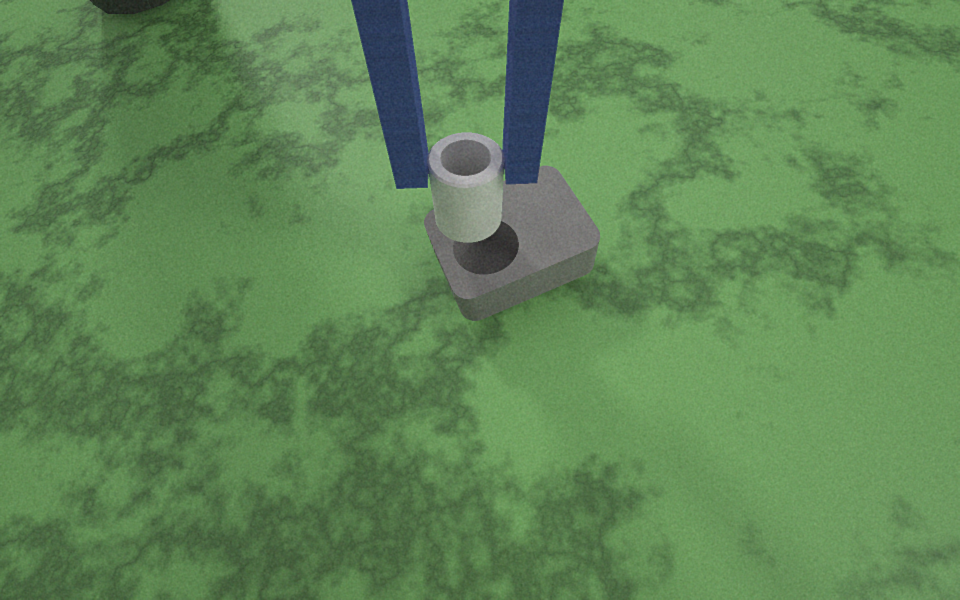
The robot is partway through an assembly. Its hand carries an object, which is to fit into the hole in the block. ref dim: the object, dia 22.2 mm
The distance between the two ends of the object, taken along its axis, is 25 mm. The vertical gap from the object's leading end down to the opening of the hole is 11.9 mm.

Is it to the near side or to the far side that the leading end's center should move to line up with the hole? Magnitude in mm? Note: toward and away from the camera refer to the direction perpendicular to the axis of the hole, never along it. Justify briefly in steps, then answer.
Leading end at (468, 215), hole at (485, 245)
Gap along the axis ≈ 11.9 mm
Pushed straight in, it lands at (472, 236)
Its miss has a component of 12.0 px to the far side
Scale that way ≈ 2.34 px/mm
Offset = 12.0 / 2.34 = 5.1 mm
=> 5.1 mm to the near side
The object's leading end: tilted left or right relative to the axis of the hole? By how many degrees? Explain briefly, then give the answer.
Leading end at (468, 215)
20 mm back along its center line: (466, 171)
If it were straight, that would be at (459, 174)
The difference has a component of 7.7 px right
At about 3.39 px/mm, that's 7.7 / 3.39 = 2.3 mm
Its top leans asin(2.3 / 20) = 7° that way, so its leading end points left
=> 7° left
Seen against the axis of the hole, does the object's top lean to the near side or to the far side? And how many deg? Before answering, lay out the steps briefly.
Leading end at (468, 215)
20 mm back along its center line: (466, 171)
If it were straight, that would be at (459, 174)
The difference has a component of 2.2 px to the far side
At about 2.58 px/mm, that's 2.2 / 2.58 = 0.9 mm
Its top leans asin(0.9 / 20) = 3° that way, so its leading end points to the near side
=> 3° to the far side
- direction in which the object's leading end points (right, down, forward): [0.01, 0.49, 0.87]
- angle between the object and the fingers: 0°
